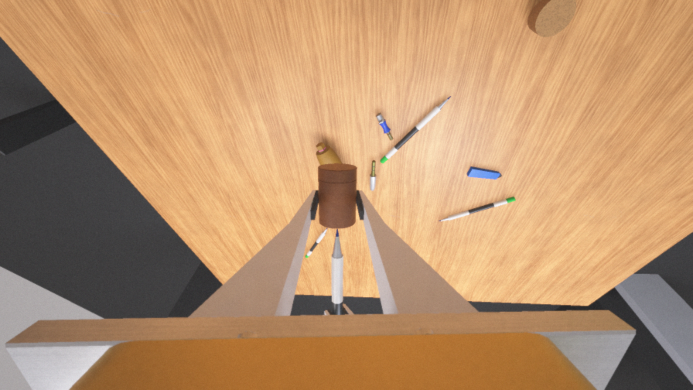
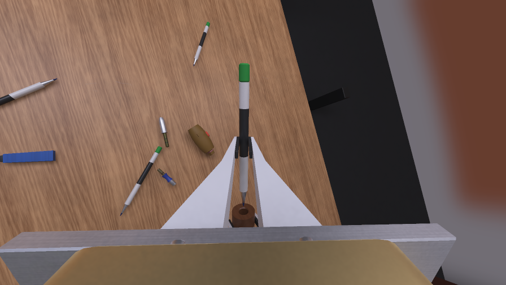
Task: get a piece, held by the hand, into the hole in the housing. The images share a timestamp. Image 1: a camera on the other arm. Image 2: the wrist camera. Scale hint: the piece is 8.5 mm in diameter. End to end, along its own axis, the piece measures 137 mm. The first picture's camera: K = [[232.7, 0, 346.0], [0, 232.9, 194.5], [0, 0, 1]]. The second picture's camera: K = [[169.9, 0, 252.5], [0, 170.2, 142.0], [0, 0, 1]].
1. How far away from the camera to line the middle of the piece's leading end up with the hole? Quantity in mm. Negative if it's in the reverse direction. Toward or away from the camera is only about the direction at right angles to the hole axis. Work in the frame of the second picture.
-0.2
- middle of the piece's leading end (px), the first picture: [337, 229]
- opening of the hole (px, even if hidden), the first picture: [337, 220]
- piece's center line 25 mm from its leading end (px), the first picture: [337, 261]
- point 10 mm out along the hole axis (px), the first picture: [337, 234]
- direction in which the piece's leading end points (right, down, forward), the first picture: [0.01, -0.95, -0.30]
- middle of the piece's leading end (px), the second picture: [243, 206]
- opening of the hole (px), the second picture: [243, 211]
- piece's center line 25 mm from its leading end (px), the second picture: [243, 185]
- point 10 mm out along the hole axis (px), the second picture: [243, 203]
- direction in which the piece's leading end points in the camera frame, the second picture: [-0.02, 0.94, 0.34]
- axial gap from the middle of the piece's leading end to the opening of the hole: 6.3 mm
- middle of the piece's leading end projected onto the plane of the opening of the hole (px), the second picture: [243, 210]
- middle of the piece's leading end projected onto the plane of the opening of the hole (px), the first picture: [337, 220]
